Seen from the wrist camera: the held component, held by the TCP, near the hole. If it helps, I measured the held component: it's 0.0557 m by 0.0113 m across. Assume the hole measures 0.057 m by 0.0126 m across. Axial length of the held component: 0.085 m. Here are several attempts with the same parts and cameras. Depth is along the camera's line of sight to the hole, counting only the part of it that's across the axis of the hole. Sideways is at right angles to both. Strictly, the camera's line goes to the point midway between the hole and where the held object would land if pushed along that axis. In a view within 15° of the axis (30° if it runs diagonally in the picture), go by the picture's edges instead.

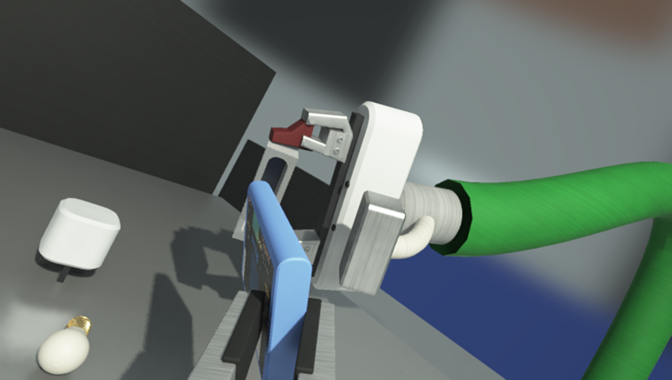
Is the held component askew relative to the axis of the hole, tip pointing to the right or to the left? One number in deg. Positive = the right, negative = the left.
-12

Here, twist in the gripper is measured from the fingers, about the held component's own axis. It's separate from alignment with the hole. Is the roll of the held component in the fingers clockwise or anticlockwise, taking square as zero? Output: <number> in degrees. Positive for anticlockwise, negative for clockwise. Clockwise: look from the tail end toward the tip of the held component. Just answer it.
0

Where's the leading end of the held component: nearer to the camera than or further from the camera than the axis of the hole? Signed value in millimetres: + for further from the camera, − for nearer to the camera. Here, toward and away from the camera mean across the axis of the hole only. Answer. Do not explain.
2.7

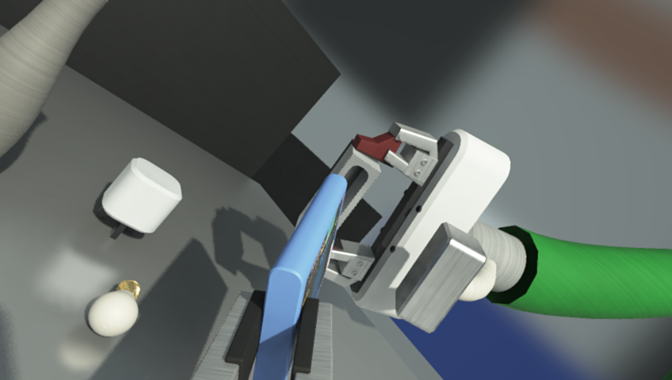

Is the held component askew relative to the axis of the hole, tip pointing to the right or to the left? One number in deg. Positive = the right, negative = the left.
8

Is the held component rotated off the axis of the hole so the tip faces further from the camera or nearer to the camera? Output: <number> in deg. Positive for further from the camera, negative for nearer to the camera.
-6

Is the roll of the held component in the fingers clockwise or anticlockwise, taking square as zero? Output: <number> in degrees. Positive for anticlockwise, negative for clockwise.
-3

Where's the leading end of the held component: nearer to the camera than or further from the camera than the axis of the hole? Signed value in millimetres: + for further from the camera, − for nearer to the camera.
-1.7

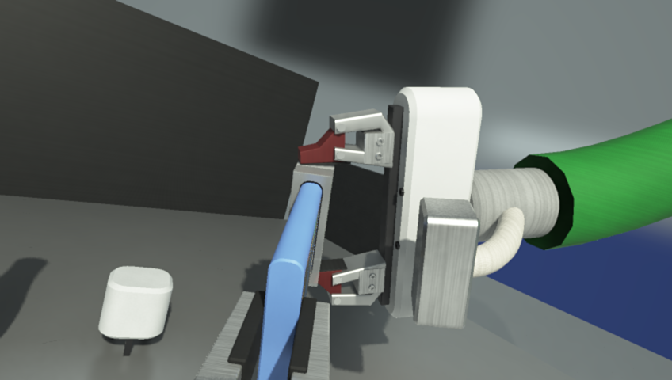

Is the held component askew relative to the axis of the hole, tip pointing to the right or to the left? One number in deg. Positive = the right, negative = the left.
0

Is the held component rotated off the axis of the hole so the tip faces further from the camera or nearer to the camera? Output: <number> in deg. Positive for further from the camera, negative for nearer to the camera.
0

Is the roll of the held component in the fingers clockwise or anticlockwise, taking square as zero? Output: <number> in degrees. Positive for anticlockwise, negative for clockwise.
0

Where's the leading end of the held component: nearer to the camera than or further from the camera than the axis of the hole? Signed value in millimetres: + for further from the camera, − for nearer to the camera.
0.0

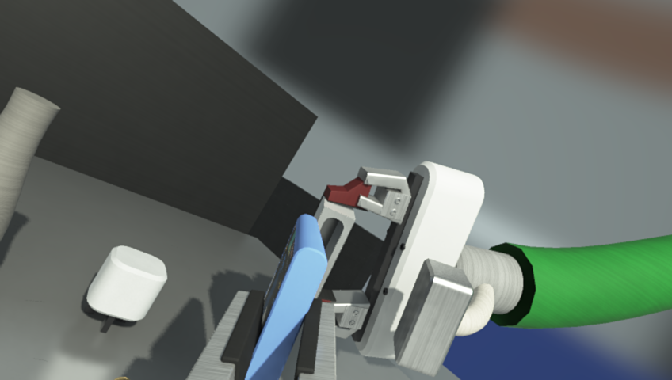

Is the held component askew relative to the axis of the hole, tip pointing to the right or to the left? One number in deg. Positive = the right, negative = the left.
-3

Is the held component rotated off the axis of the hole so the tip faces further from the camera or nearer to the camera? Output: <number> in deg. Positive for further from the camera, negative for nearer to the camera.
9

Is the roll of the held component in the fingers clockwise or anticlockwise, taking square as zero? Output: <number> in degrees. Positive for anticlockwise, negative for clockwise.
-15

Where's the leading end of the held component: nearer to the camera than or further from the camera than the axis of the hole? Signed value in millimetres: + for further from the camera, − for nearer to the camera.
-5.6

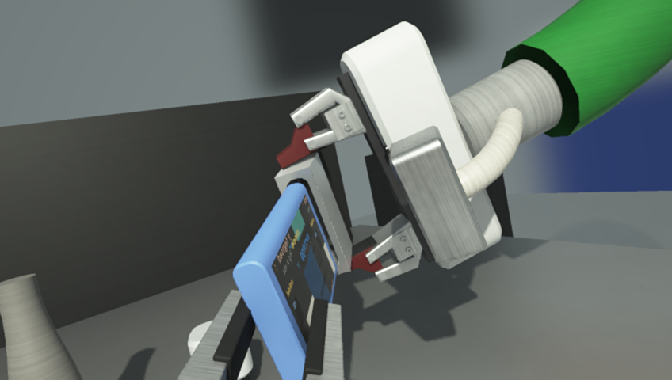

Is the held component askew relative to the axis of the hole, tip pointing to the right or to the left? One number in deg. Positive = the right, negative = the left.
0

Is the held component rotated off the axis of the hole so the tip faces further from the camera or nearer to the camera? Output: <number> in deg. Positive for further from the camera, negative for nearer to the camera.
0

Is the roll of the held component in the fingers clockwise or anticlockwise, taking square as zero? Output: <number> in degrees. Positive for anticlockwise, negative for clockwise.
28

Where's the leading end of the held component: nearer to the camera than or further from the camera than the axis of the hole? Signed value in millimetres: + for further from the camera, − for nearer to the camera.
0.0

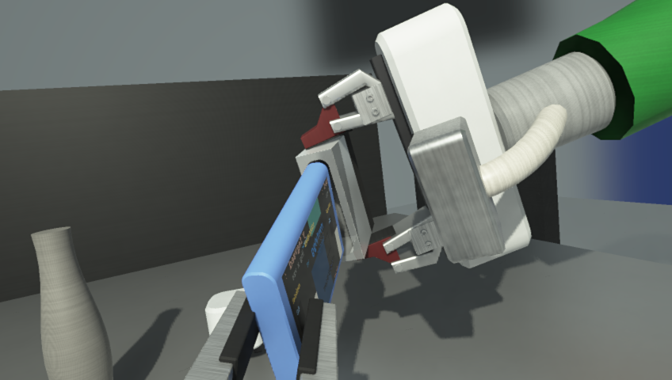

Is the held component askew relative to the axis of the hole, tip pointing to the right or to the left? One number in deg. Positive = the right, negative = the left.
-5

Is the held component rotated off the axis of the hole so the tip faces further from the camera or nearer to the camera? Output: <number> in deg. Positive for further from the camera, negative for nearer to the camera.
-6

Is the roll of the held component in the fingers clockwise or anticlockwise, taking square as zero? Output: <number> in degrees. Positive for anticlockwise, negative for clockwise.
18

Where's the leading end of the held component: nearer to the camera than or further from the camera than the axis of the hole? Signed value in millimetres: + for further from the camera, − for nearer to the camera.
-2.1

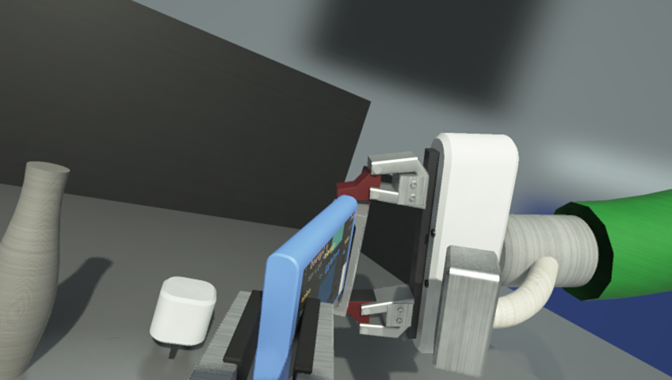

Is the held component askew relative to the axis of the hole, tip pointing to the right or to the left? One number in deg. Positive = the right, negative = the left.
7

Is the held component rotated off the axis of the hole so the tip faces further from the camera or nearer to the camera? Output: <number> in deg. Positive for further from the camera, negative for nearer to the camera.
1

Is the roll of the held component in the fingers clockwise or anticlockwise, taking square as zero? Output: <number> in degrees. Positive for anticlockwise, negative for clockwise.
-1

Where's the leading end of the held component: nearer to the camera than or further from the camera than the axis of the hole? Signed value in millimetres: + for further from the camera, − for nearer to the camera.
-16.9

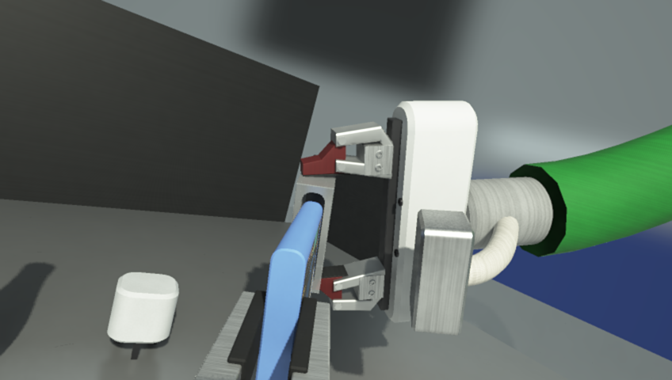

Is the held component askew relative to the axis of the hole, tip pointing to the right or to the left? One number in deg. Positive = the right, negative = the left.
2

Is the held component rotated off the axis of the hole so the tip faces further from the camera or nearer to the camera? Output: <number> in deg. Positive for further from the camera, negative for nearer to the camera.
8

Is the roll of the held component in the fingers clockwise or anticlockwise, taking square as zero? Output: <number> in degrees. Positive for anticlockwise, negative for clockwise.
0

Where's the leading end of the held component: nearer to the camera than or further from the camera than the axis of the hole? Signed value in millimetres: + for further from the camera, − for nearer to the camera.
2.9
